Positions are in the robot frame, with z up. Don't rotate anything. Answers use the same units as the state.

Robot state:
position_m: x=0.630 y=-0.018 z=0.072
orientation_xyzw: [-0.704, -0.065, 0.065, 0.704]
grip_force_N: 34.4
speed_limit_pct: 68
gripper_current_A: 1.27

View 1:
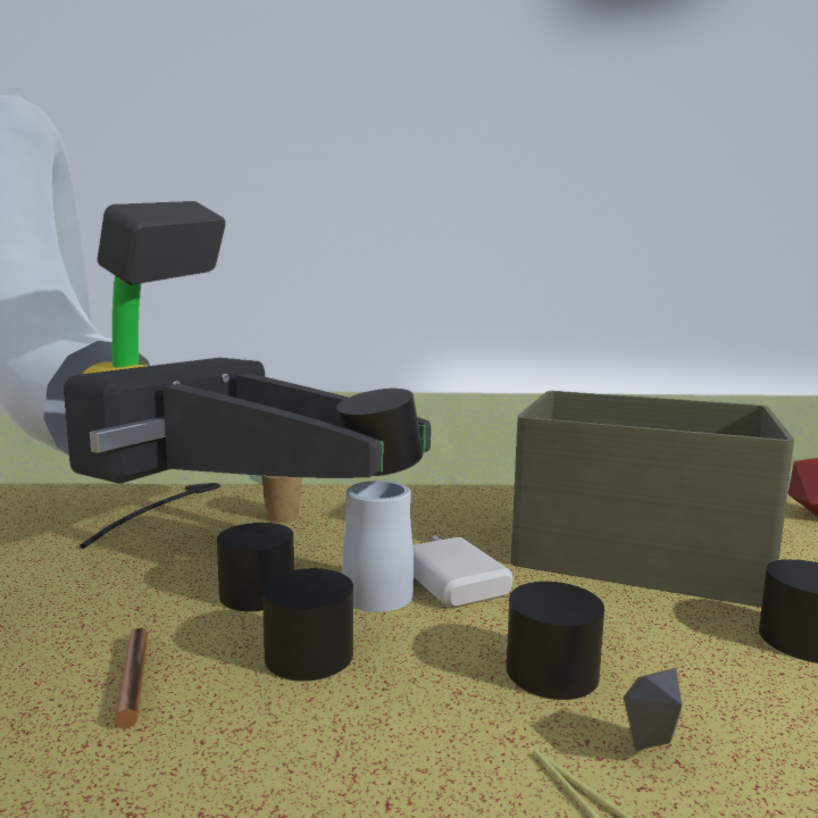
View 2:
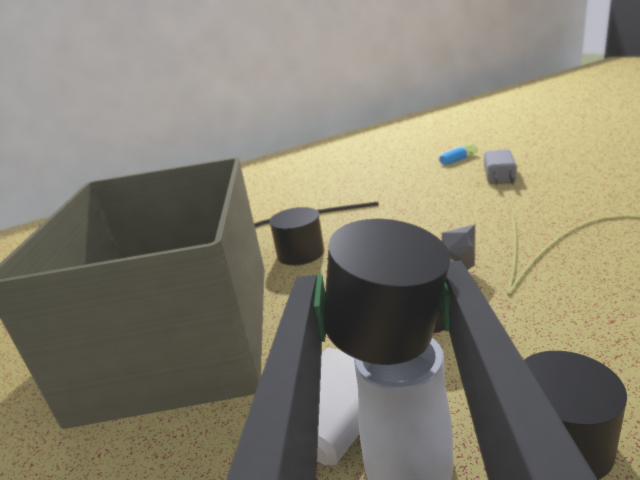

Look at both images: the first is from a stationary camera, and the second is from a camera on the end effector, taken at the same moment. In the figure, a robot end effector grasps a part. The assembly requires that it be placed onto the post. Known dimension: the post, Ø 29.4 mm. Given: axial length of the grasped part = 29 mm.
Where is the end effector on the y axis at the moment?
-0.018 m
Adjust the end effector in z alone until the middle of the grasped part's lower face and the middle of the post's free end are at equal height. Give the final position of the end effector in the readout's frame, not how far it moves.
x=0.630 y=-0.018 z=0.059
